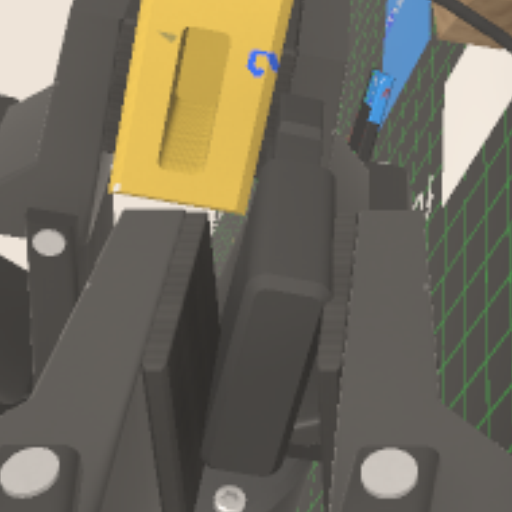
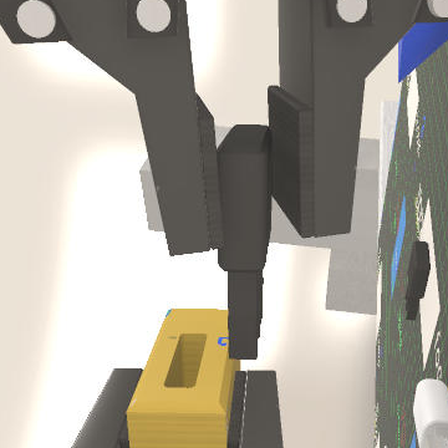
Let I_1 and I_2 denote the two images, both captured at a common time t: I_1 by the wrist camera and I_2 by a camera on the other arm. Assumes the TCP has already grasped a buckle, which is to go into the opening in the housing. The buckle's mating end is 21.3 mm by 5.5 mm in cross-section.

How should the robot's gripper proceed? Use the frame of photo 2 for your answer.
Move the buckle 12.8 mm to the left and 3.2 mm away from the viewer. Then guide it straight in.
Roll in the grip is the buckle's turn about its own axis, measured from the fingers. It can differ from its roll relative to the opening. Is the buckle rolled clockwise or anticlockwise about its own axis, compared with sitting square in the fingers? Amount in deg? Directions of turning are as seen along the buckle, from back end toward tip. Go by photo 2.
clockwise, 16 degrees
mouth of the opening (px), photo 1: (193, 102)
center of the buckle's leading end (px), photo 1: (286, 159)
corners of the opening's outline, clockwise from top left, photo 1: (183, 24), (232, 34), (203, 176), (156, 168)
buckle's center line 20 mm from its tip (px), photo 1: (276, 253)
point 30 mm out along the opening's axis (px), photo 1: (161, 238)
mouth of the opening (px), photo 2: (187, 358)
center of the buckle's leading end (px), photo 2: (247, 335)
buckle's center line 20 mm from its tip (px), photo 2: (246, 245)
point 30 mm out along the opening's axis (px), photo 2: (181, 226)
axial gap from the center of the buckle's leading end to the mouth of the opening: 6.9 mm
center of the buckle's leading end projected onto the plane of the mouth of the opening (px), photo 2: (247, 363)
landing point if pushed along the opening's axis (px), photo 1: (288, 131)
